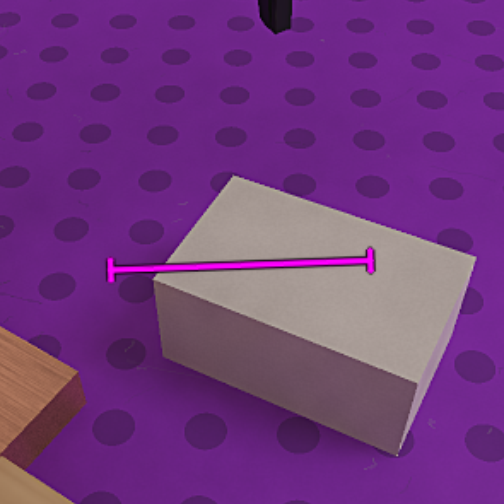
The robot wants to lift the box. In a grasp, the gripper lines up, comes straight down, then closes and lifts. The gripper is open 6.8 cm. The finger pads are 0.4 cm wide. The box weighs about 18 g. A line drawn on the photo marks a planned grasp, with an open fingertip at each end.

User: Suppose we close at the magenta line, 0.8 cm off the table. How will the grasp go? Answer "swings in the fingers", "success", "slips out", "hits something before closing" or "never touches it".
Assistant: slips out
